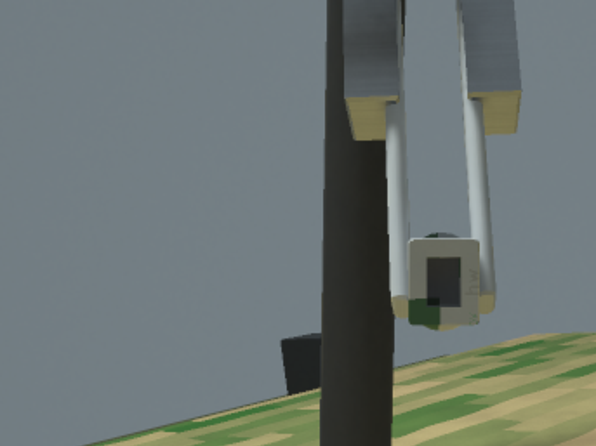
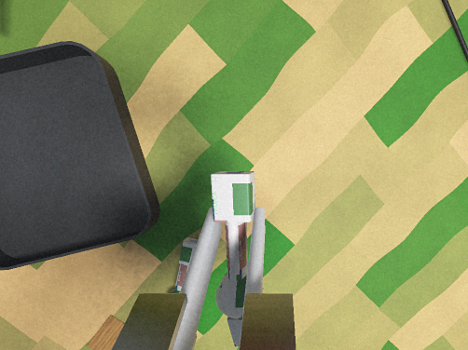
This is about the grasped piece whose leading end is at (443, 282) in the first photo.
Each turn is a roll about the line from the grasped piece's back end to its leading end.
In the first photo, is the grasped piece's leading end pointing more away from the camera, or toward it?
Toward
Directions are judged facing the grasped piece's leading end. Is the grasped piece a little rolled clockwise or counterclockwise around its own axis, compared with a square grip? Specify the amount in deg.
2° clockwise
